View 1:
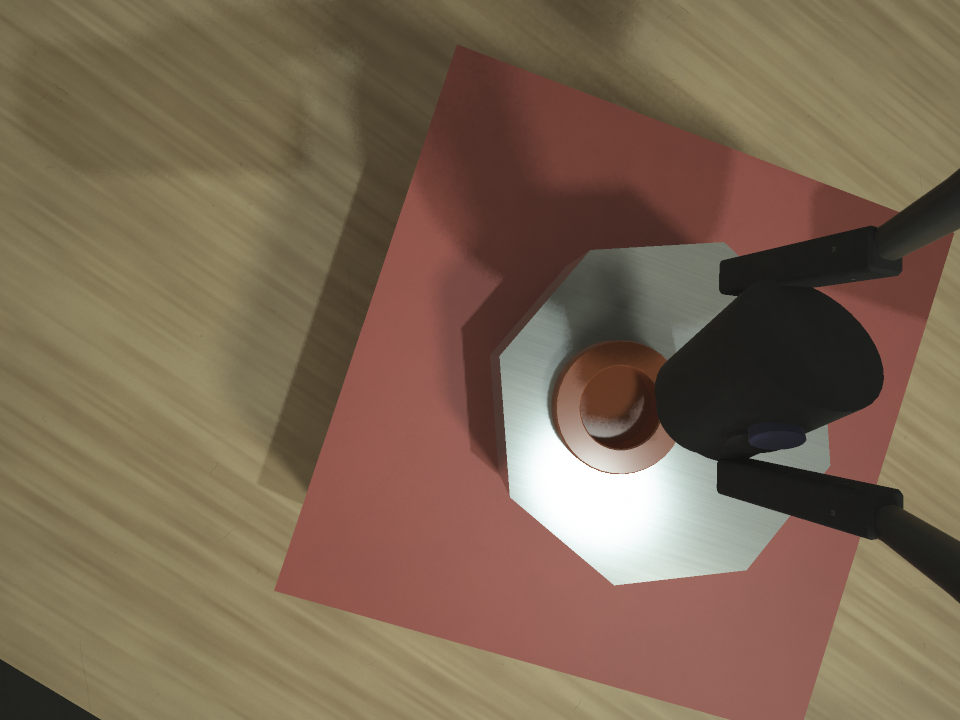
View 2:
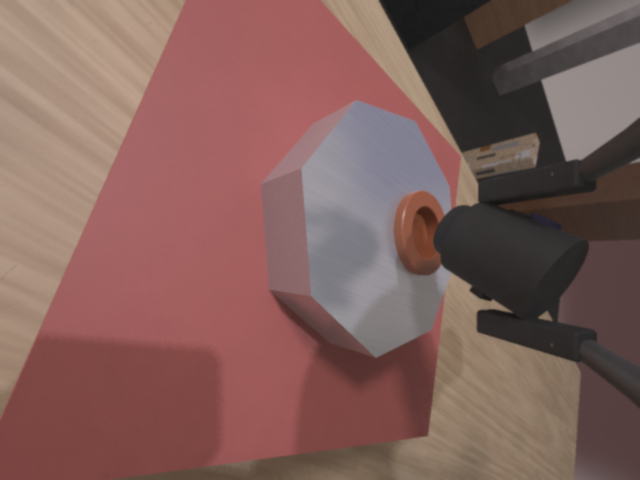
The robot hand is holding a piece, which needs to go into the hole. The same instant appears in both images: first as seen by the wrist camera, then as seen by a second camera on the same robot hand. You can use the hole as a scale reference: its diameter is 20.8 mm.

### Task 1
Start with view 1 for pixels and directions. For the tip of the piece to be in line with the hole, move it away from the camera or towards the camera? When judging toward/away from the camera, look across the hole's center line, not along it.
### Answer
towards
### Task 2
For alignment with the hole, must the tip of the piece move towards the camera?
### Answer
yes
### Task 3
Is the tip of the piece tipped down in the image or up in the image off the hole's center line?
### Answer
down
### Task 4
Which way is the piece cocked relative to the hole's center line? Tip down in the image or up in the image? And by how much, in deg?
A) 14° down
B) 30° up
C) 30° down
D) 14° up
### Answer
C
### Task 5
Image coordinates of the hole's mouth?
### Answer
[621, 407]
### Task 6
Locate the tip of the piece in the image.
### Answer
[693, 415]
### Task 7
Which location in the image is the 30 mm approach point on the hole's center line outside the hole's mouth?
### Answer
[685, 428]
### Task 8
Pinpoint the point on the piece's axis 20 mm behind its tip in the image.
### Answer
[756, 374]
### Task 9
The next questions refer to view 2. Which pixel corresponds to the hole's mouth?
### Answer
[427, 232]
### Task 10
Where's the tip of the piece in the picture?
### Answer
[452, 229]
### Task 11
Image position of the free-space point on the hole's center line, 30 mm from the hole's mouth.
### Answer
[514, 226]
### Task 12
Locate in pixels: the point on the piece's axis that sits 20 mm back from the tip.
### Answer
[510, 259]
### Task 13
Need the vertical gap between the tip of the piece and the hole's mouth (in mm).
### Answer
14.8
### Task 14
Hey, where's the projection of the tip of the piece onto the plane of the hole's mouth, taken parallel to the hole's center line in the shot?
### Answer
[412, 232]
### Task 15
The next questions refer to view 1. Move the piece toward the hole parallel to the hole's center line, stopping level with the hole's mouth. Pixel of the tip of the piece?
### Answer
[661, 406]
